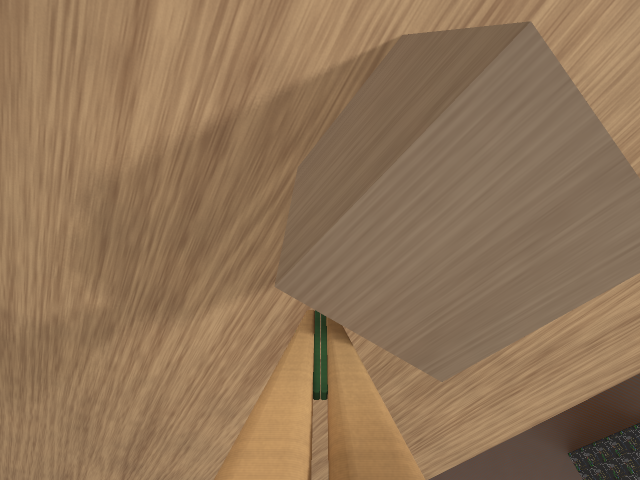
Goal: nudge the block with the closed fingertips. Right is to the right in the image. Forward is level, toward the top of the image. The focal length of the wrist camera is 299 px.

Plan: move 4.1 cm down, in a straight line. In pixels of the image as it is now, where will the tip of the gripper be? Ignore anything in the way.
(320, 251)

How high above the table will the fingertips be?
1.9 cm

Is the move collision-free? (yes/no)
no

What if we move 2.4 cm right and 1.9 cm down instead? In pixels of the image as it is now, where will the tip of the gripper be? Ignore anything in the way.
(374, 280)

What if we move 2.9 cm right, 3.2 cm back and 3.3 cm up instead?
(403, 448)

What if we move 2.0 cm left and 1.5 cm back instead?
(273, 339)

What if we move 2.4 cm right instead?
(382, 313)
